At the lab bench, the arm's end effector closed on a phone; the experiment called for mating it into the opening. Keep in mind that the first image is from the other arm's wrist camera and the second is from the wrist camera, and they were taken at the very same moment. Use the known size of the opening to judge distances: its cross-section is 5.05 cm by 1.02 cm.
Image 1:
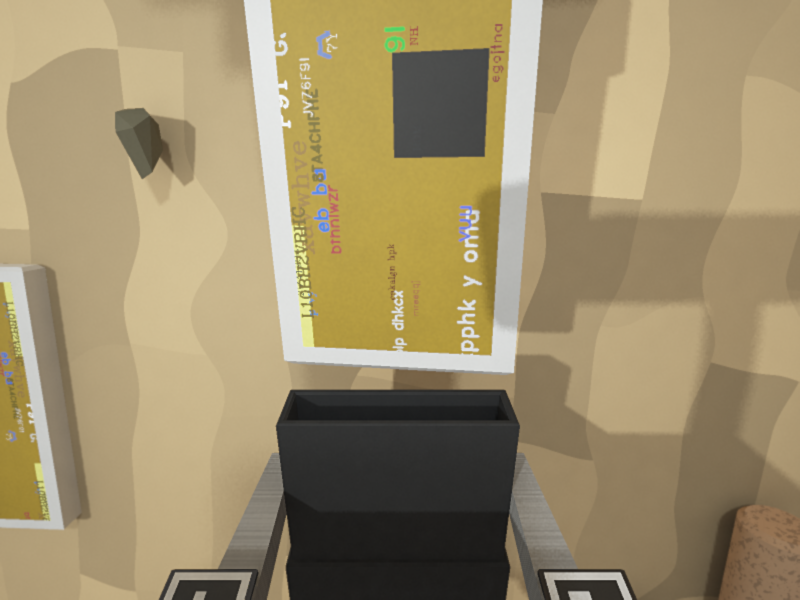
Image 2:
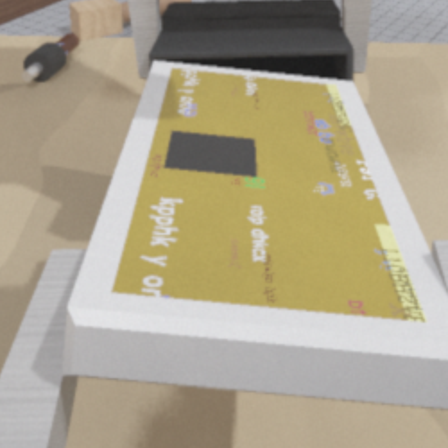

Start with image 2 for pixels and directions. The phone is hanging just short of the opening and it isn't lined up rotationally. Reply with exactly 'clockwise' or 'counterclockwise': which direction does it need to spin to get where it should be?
counterclockwise
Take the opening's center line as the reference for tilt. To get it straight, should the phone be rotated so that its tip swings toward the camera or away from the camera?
Away from the camera
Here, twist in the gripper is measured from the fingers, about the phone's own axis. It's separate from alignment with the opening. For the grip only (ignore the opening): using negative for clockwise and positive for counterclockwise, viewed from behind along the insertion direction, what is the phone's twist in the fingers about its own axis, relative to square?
-8°
